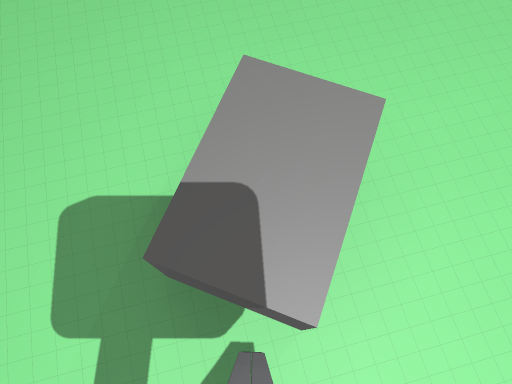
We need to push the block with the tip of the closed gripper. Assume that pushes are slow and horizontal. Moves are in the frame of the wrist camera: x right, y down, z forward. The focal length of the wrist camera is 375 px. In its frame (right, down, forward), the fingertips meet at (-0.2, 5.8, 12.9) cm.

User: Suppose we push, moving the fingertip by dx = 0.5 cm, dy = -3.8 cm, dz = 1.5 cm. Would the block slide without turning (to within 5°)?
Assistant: Yes.

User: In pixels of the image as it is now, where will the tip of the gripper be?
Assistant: (265, 244)

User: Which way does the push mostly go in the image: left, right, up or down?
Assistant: up

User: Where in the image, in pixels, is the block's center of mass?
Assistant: (272, 191)

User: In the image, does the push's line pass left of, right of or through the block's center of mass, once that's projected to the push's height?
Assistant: Through it
